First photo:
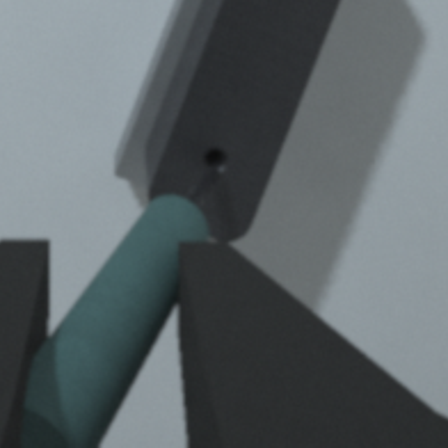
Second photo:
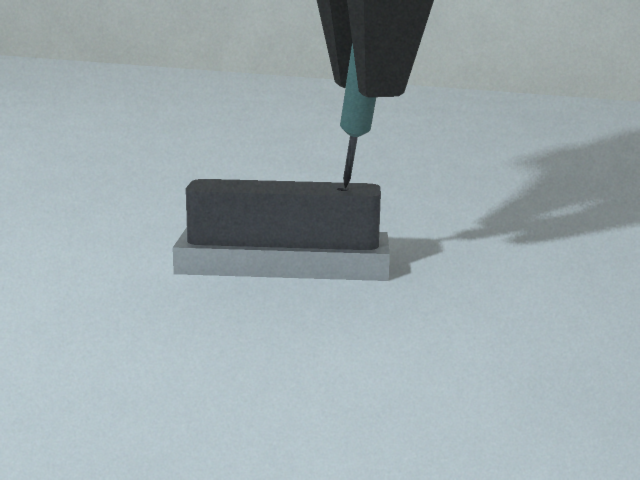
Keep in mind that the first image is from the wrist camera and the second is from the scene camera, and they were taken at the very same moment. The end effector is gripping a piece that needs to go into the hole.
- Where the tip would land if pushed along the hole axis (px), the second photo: [345, 189]
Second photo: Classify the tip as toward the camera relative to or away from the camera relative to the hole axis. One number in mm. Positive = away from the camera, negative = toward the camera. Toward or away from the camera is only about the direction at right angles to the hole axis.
+0.3
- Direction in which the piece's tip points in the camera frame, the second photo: [-0.12, 0.80, 0.59]
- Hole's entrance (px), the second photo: [343, 189]
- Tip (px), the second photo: [345, 188]
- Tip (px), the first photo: [216, 165]
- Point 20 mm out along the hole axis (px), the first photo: [234, 231]
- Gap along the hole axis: 0.2 mm
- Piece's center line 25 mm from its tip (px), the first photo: [161, 251]
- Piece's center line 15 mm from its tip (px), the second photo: [352, 142]
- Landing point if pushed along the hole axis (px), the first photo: [216, 165]
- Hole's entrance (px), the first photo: [215, 160]
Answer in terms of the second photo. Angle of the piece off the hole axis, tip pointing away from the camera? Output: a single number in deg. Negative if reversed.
+19
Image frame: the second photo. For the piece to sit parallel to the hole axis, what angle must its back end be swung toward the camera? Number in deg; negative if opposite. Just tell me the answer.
-19
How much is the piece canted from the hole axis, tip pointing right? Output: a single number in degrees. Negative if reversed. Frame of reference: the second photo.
-7
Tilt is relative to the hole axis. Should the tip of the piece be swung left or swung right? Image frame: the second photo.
It should be swung right.
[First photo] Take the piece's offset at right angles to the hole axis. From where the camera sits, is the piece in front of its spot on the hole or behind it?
behind
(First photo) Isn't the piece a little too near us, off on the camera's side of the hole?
No
